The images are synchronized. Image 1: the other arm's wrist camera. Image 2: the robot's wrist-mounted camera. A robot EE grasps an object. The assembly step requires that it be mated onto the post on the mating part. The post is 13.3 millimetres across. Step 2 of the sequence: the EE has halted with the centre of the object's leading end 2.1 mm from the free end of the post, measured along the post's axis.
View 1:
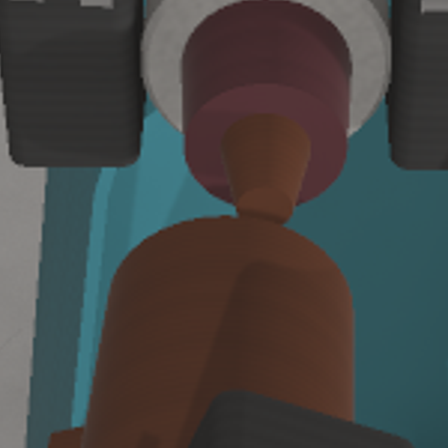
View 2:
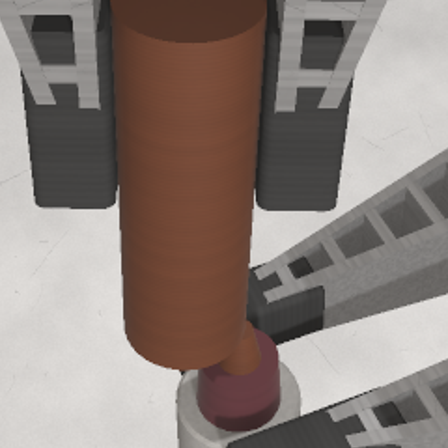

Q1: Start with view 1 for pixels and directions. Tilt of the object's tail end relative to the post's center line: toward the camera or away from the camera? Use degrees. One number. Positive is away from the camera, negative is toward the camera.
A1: -3

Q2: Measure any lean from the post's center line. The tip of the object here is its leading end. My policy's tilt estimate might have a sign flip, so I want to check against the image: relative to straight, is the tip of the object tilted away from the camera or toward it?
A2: The tip is tilted away from the camera.

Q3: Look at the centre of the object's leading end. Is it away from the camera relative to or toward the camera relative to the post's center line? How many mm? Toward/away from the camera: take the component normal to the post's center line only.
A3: Away, 7.7 mm

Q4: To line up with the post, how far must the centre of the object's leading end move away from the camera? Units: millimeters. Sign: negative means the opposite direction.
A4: -7.7

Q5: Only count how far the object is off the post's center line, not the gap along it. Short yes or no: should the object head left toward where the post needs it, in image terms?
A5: No

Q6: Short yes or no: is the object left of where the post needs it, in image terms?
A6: Yes
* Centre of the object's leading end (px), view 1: x=230, y=308
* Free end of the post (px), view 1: x=264, y=208
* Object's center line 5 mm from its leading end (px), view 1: x=226, y=357
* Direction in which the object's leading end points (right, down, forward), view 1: [0.01, -0.55, 0.83]
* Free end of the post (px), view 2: x=239, y=329
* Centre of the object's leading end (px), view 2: x=184, y=323
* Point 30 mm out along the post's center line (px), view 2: x=242, y=180
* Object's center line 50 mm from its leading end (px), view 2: x=188, y=28
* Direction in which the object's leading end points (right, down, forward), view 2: [-0.03, 0.78, 0.63]
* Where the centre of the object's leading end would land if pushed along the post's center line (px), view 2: x=185, y=332
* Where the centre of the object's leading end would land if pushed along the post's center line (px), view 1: x=231, y=287

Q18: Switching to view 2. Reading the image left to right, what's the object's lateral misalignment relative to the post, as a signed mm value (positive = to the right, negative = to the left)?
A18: -7.9 mm

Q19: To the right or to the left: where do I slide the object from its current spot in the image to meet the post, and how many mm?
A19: To the right, 7.9 mm

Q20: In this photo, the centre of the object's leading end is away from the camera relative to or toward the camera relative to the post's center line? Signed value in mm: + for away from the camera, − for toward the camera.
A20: -0.5
